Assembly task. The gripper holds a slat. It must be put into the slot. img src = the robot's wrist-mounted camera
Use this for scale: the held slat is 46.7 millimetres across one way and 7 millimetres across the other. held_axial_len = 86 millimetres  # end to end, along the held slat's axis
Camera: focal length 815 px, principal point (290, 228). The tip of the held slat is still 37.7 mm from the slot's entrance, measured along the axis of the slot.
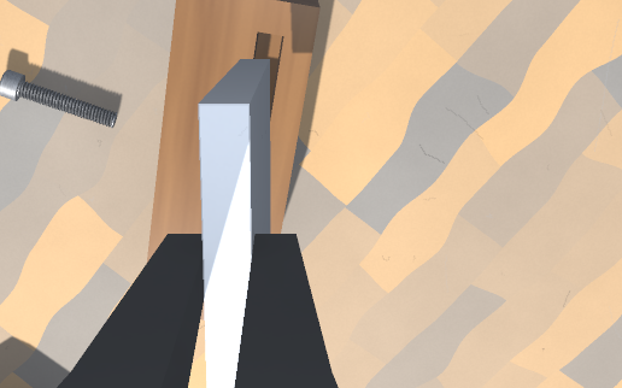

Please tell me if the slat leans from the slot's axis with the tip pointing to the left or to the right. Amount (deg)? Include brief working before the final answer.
Tip at (256, 156)
50 mm back along its center line: (243, 206)
If it were straight, that would be at (246, 232)
The difference has a component of 2.5 px to the left
At about 5.38 px/mm, that's 2.5 / 5.38 = 0.5 mm
Its back end leans asin(0.5 / 50) = 1° that way, so its tip points to the right
=> 1° right
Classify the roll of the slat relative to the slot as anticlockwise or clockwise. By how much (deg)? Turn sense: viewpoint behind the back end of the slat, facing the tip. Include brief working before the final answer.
Across its tip, its midline runs from (241, 156) to (270, 156)
Matched to the slot, that would run from (242, 154) to (270, 158)
So it's rolled about 9° anticlockwise
=> 9° anticlockwise
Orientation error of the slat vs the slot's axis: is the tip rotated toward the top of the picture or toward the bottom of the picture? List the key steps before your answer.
Tip at (256, 156)
50 mm back along its center line: (243, 206)
If it were straight, that would be at (246, 232)
The difference has a component of 25.2 px toward the top of the picture
At about 5.03 px/mm, that's 25.2 / 5.03 = 5.0 mm
Its back end leans asin(5.0 / 50) = 6° that way, so its tip points toward the bottom of the picture
=> Down
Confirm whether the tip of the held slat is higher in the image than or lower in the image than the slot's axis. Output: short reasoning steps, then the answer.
Tip at (256, 156), slot at (257, 116)
Gap along the axis ≈ 37.7 mm
Pushed straight in, it lands at (261, 119)
Its miss has a component of 2.6 px toward the bottom of the picture
Scale that way ≈ 3.42 px/mm
Offset = 2.6 / 3.42 = 0.8 mm
=> Lower
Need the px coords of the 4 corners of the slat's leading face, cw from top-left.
(240, 59), (269, 59), (271, 248), (243, 247)
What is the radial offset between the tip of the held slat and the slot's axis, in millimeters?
1.2
